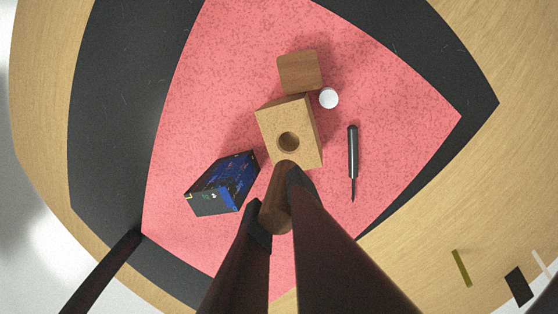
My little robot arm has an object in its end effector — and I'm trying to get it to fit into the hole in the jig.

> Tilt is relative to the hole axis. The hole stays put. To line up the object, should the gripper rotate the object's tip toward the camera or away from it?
Rotate the tip 1.6° away from the camera.
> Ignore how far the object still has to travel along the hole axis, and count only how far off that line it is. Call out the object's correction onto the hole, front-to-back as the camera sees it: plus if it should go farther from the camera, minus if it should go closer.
-3.5 mm
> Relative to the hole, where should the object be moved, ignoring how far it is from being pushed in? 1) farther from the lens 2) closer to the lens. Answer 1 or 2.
2
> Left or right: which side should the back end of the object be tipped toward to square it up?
Left
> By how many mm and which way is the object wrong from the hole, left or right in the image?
6.1 mm right
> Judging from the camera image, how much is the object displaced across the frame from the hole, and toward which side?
6.1 mm toward the right
